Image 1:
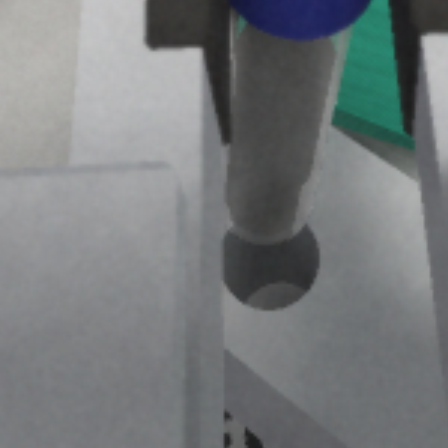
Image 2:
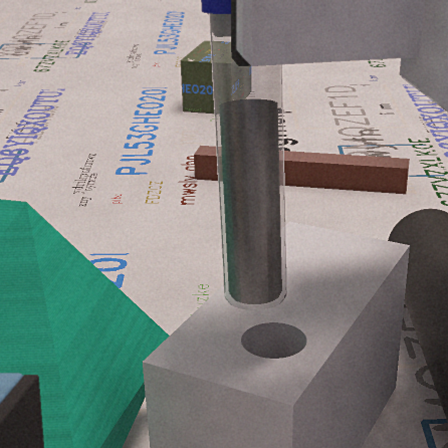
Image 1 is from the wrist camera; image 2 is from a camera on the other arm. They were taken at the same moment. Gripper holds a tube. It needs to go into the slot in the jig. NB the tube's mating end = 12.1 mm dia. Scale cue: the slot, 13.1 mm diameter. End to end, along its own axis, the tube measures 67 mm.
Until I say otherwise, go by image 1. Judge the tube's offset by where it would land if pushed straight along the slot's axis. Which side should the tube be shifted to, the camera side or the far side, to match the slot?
The camera side, 3.6 mm.
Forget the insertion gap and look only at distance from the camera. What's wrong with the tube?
Too far from the camera.
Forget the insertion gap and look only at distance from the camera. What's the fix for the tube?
Move it toward the camera.
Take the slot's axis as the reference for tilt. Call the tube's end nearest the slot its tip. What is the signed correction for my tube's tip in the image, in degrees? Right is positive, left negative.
6.9°
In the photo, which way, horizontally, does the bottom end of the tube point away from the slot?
Left
